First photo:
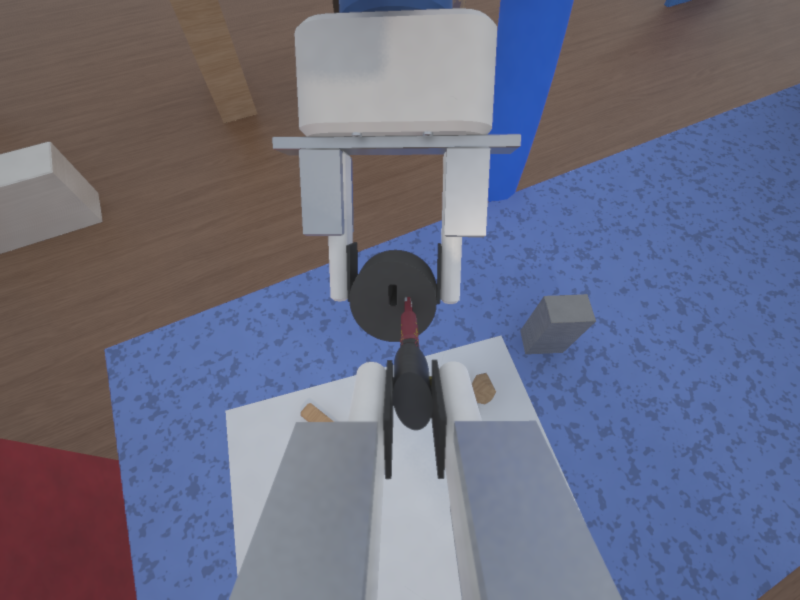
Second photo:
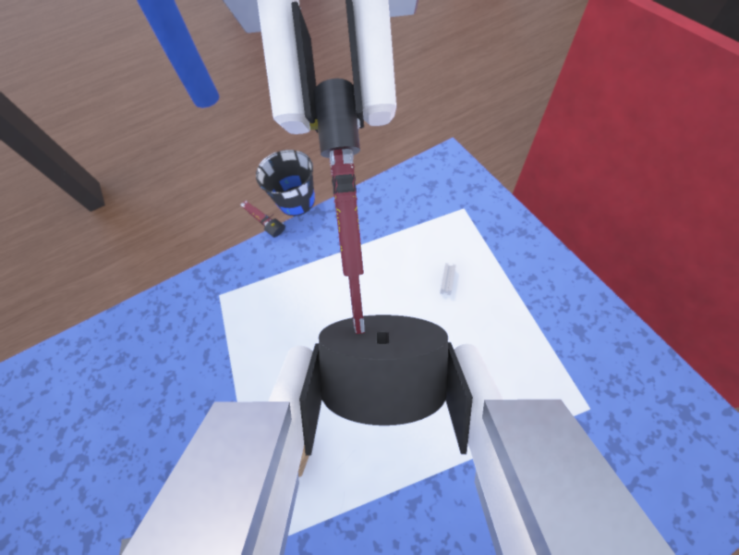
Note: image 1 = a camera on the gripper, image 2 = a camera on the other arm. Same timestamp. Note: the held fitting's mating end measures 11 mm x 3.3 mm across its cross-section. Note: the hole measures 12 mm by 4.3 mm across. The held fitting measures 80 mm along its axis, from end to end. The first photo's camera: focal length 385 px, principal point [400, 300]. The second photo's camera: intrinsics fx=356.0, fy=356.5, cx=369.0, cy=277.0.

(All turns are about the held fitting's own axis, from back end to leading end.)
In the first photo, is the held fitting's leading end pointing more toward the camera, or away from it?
Away
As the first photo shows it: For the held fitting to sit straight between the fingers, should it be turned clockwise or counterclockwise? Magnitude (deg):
Clockwise, 8.0°
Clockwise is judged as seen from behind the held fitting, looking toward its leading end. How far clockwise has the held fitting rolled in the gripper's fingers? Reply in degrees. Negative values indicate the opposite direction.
-8.0
